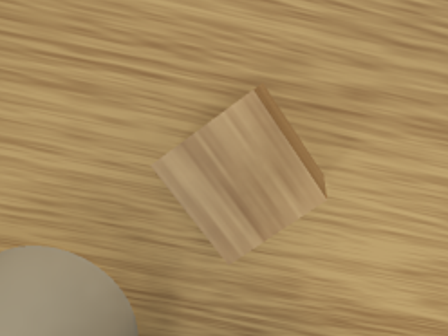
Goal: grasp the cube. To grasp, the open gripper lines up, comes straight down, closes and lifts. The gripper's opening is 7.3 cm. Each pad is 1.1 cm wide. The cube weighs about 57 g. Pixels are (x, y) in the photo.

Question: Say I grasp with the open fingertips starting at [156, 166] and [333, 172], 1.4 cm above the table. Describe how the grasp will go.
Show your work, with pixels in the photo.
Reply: Way in: clear.
The fingers overlap it by 3.1 cm from their tips.
Width at the pads: 6.3 cm
Once gripped, the pads press on it head-on.
Weight: about 57 g
Center of mass: [246, 170], 0.3 cm horizontally from the middle of where it's gripped
The pads can hold that.
Answer: It's held firmly, and lifts cleanly.
